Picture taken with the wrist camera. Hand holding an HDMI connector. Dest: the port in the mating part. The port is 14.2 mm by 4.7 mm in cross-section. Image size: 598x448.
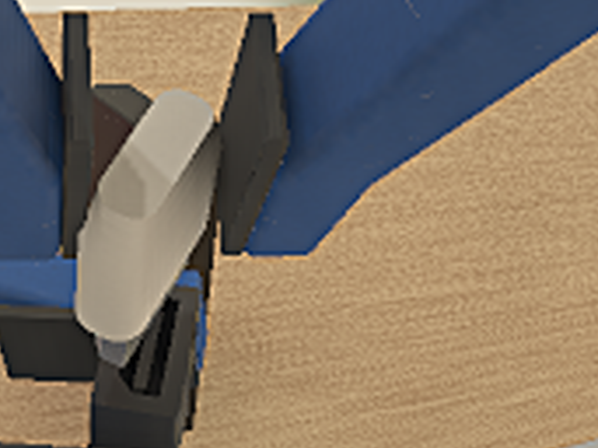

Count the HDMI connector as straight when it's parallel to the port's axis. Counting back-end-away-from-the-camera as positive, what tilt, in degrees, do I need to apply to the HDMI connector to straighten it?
16 degrees

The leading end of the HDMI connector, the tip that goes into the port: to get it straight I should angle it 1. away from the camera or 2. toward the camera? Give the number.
2

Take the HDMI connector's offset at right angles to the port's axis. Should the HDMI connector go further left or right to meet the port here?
right

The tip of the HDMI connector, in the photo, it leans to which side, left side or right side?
left

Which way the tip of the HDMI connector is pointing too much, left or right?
It points too much to the left.

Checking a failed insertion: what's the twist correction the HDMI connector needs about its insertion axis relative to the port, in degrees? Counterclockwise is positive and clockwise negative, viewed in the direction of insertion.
18°

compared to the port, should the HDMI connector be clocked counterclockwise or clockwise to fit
counterclockwise

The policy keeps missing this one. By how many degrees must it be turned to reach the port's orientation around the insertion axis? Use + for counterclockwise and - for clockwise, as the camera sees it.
18°
